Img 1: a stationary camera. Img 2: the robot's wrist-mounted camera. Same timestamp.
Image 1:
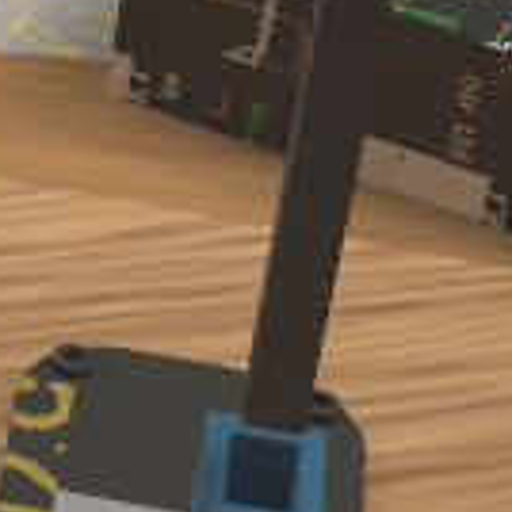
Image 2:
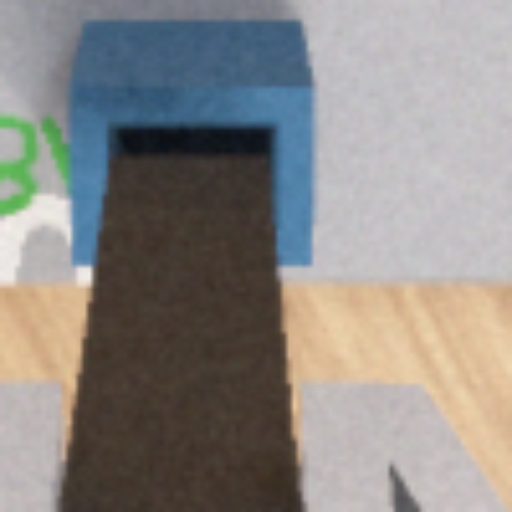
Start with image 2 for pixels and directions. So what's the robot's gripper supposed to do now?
It's lined up and straight, so guide it straight in.
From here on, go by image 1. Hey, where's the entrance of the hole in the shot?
(263, 471)
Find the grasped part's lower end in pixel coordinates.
(274, 401)
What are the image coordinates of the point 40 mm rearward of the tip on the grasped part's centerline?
(346, 36)
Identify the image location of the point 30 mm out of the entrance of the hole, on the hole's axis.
(313, 210)
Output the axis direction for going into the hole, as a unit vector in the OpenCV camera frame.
[-0.05, 0.87, 0.49]
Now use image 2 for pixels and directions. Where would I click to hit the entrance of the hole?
(191, 177)
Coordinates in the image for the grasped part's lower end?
(188, 202)
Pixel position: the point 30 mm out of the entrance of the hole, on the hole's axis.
(189, 286)
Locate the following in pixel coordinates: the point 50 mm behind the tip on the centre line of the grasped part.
(184, 426)
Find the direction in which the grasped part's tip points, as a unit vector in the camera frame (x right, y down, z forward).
[0.00, -0.32, 0.95]
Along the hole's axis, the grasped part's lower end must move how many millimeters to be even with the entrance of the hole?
8.4 mm
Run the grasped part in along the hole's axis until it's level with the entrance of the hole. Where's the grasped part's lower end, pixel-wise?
(189, 174)
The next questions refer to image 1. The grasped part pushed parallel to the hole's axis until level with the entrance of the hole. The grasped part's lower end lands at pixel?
(261, 472)
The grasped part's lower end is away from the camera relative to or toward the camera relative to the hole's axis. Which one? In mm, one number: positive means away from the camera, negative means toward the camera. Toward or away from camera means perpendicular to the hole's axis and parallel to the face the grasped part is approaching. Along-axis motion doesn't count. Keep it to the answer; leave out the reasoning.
-0.2
